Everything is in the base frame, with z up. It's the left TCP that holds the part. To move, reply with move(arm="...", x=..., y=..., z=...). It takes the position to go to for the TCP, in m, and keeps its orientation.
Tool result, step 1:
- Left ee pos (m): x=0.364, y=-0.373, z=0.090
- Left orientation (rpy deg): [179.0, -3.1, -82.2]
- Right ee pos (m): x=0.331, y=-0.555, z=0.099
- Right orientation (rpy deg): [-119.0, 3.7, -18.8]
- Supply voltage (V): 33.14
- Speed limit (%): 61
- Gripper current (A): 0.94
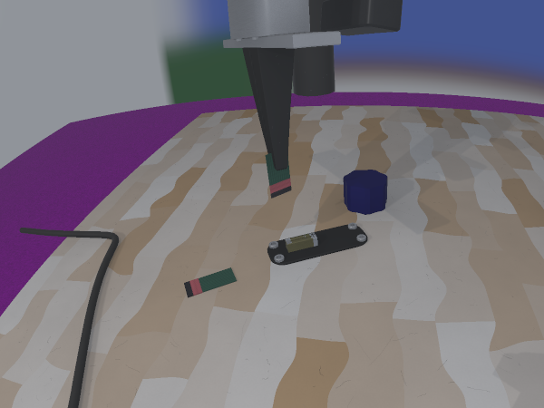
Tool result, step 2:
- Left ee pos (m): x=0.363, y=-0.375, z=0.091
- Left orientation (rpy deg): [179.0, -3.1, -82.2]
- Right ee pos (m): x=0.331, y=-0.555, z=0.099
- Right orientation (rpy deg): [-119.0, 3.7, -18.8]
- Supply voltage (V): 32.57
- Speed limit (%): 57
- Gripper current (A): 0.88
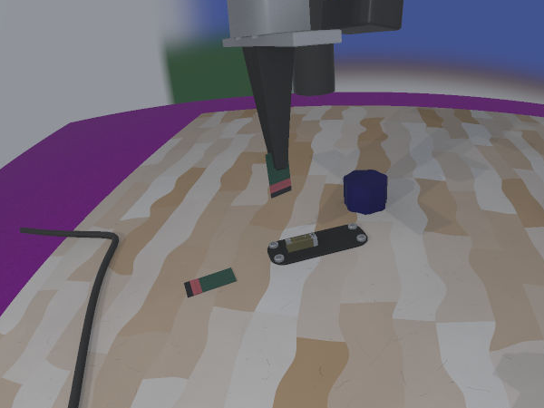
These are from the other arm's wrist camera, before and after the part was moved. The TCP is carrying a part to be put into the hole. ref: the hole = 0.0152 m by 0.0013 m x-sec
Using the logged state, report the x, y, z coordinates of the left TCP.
x=0.363, y=-0.375, z=0.091
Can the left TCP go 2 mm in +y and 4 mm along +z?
move(arm="left", x=0.363, y=-0.373, z=0.095)
